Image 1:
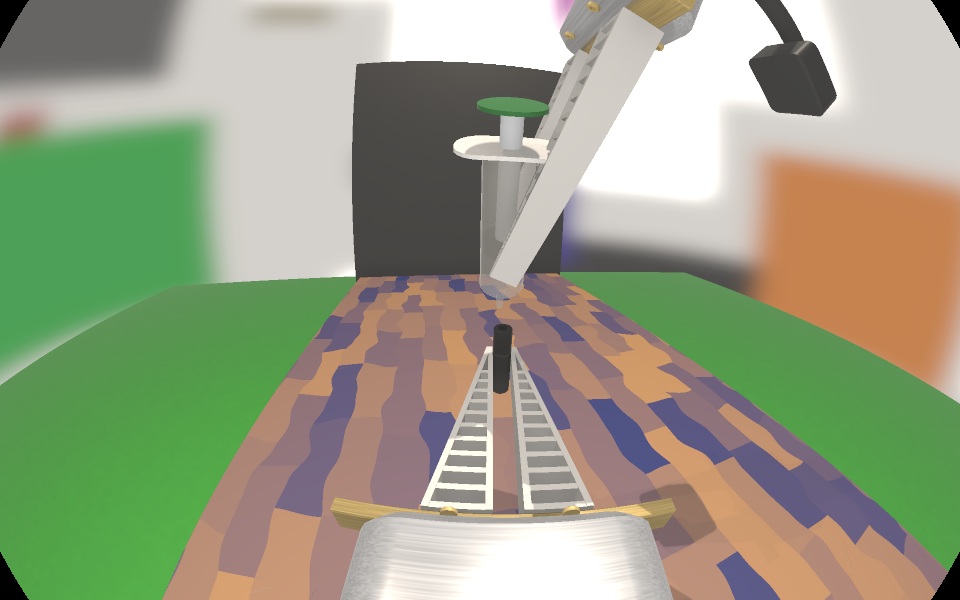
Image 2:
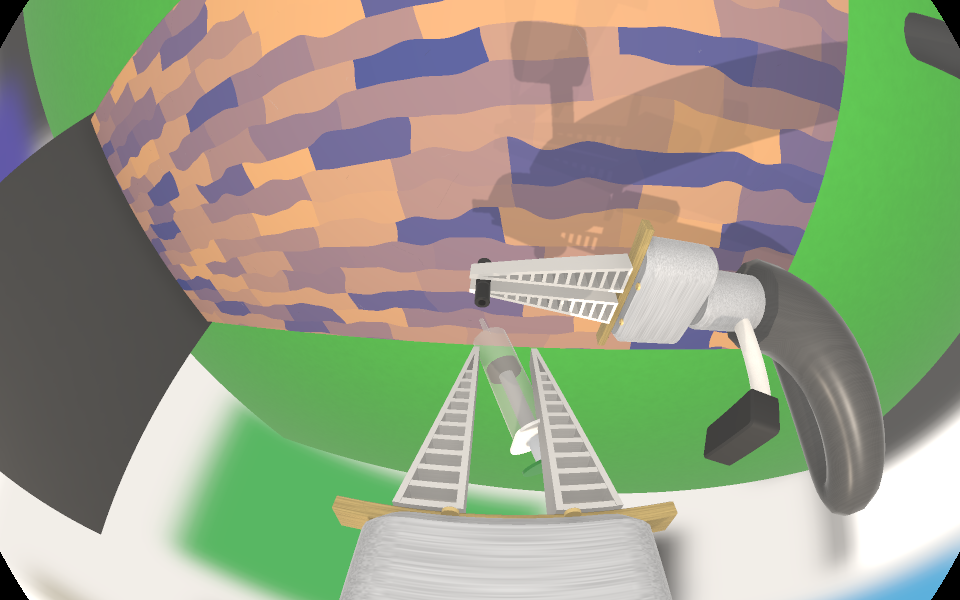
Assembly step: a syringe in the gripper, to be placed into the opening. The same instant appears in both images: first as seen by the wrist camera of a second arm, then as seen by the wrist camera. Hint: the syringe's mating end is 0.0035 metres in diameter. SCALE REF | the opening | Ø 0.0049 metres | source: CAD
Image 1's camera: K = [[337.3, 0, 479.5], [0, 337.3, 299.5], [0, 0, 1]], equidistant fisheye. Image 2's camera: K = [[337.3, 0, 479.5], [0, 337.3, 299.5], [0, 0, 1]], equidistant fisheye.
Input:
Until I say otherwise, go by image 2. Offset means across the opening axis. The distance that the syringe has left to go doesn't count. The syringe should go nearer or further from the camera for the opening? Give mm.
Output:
Nearer, 2.3 mm.
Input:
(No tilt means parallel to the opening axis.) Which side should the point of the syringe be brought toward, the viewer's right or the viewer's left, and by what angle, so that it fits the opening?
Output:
The viewer's right, 21°
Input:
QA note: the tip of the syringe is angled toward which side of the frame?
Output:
Left
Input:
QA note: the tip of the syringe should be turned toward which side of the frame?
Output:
Right
